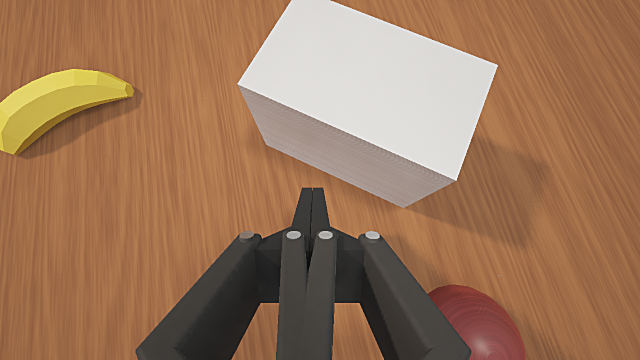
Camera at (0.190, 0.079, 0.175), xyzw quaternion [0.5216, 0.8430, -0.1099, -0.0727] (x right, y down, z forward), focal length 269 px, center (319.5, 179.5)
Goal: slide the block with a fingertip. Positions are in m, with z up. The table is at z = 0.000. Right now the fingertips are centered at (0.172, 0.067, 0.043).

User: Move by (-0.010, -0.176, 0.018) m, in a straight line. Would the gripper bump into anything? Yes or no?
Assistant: No

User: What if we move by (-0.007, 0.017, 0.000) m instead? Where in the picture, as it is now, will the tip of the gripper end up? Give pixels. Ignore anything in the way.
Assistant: (350, 210)

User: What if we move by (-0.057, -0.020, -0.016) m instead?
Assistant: (326, 114)

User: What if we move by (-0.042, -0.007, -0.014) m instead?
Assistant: (335, 143)
